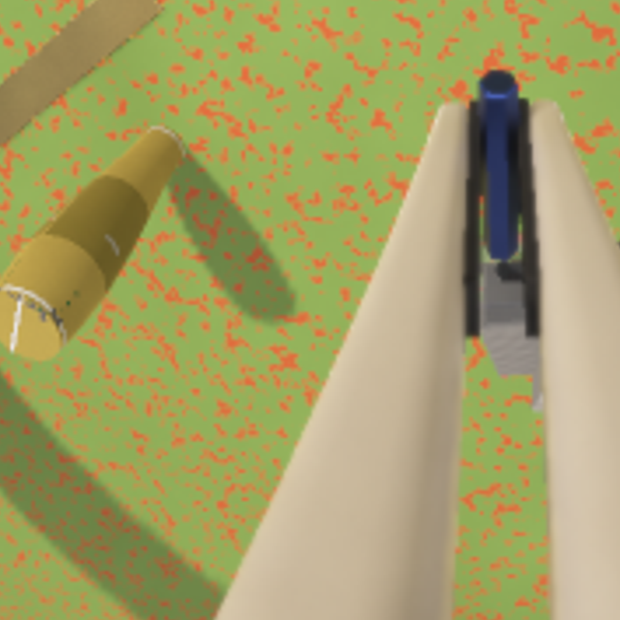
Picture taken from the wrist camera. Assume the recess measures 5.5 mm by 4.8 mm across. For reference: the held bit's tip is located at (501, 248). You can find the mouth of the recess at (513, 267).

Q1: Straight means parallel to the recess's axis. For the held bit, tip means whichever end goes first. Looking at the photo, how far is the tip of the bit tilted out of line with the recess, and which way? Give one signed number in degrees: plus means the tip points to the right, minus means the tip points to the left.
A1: -10°
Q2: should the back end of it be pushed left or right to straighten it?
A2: left
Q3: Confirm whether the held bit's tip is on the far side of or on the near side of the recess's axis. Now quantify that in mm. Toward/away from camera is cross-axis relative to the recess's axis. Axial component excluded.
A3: 2.0 mm to the near side
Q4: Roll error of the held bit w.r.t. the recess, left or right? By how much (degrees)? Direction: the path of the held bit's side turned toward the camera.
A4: Can't tell exactly from this view: somewhere between 27 deg left and 3 deg right. A closer look or another angle would help.
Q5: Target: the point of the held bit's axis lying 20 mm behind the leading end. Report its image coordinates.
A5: (500, 158)
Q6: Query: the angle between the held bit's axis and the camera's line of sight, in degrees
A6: 33
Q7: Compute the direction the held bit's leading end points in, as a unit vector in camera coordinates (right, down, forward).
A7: [0.13, 0.63, 0.76]
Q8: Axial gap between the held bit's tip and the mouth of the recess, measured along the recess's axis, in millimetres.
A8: 8.9 mm
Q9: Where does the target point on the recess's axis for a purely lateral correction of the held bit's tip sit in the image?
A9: (501, 235)
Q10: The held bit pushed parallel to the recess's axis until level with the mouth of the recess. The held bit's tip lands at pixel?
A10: (513, 280)
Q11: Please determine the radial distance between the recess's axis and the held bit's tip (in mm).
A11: 2.1
